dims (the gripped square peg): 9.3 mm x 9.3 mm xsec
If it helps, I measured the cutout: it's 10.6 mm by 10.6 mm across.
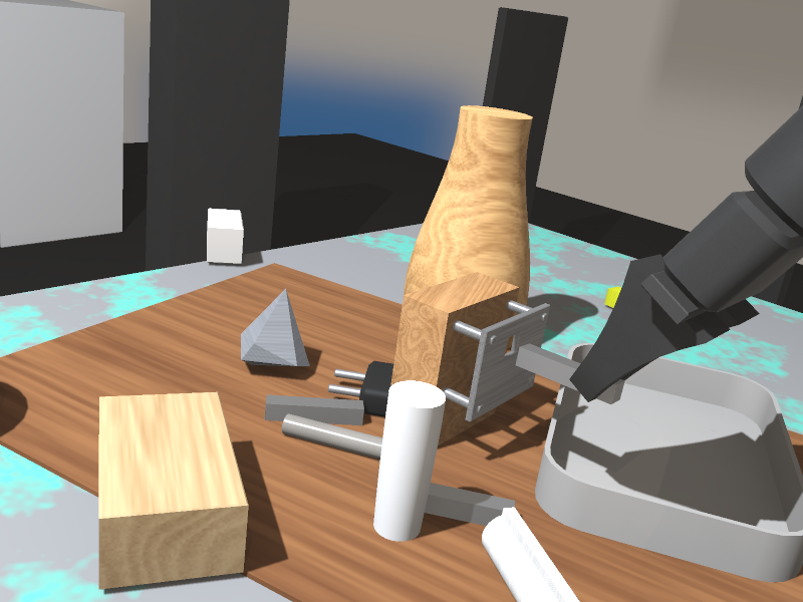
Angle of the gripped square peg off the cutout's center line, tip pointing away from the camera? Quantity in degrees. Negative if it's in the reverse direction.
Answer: 1

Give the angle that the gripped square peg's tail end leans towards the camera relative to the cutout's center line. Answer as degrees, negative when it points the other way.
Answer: 1

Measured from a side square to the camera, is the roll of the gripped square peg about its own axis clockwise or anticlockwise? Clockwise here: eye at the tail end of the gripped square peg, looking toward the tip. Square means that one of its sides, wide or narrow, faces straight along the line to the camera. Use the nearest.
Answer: anticlockwise

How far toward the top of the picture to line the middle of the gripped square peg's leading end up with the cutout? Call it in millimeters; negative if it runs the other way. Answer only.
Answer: 1.7
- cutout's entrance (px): [512, 346]
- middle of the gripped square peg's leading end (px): [522, 354]
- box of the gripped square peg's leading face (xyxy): [515, 343, 529, 365]
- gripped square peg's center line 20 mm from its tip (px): [559, 369]
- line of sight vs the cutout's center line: 65 deg
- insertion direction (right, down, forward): [-0.77, -0.32, 0.55]
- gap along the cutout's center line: 6.2 mm
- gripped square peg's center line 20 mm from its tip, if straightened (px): [559, 369]
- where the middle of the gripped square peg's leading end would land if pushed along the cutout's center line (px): [510, 349]
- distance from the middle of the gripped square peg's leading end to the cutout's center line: 1.7 mm
